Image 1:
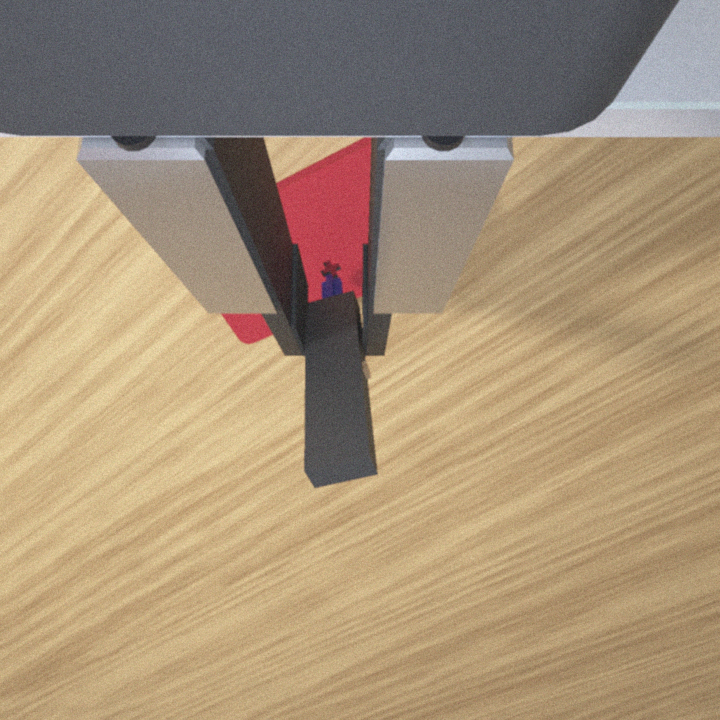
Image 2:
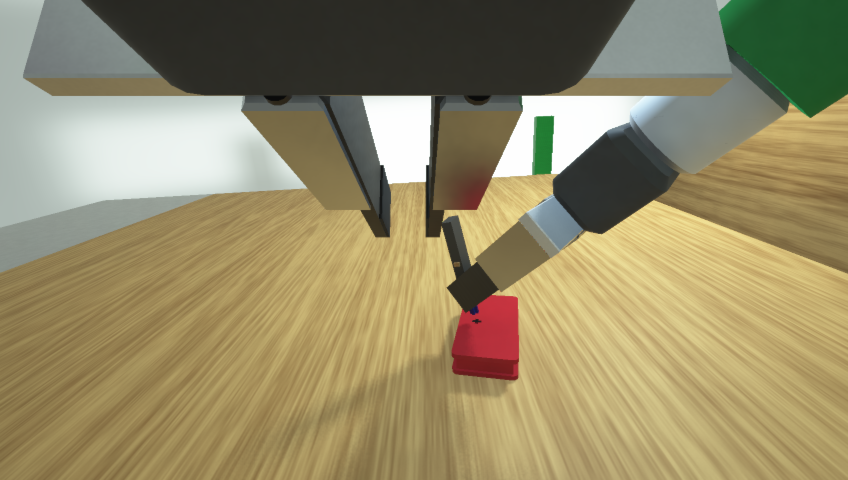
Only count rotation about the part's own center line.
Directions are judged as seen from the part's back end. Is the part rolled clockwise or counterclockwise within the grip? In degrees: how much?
counterclockwise, 16°

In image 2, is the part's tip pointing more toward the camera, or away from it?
away

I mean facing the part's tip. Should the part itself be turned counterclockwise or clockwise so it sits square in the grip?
counterclockwise

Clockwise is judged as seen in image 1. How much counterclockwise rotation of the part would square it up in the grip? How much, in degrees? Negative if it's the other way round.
-16
